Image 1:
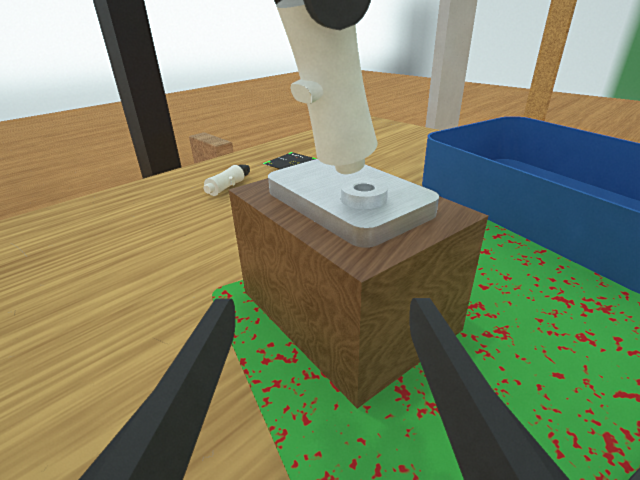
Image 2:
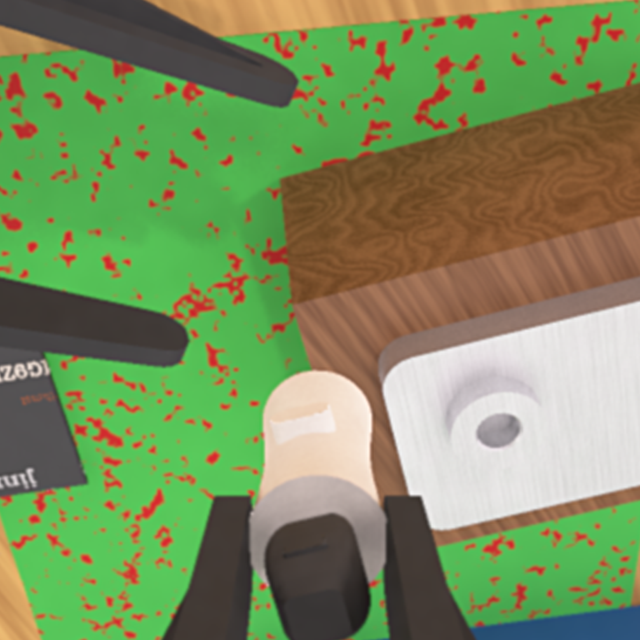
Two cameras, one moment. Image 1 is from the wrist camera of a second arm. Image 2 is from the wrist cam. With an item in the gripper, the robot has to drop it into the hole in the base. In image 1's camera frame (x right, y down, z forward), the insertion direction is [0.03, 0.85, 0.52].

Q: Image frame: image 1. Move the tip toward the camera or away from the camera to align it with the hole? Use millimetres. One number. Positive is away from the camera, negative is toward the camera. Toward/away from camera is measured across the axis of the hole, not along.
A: +55
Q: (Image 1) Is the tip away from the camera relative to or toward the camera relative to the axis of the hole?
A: toward
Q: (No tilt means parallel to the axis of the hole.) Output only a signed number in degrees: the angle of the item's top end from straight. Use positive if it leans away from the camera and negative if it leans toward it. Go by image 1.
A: -11
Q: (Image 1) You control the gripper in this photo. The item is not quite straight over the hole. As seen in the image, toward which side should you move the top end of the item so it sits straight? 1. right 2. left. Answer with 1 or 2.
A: 1
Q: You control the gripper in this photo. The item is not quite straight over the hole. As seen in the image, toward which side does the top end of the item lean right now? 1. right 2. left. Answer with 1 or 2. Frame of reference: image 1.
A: 2
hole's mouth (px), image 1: [364, 186]
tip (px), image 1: [350, 166]
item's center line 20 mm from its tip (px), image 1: [338, 109]
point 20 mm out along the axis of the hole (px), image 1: [365, 146]
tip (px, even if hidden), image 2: [317, 409]
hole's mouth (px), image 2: [499, 432]
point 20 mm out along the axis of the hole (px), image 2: [520, 487]
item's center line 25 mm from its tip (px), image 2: [317, 464]
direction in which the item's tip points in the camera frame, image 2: [0.00, -0.31, 0.95]
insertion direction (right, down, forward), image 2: [-0.07, -0.53, 0.84]
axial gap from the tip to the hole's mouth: 31 mm
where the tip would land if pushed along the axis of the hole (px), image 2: [307, 325]
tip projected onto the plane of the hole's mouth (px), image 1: [349, 245]
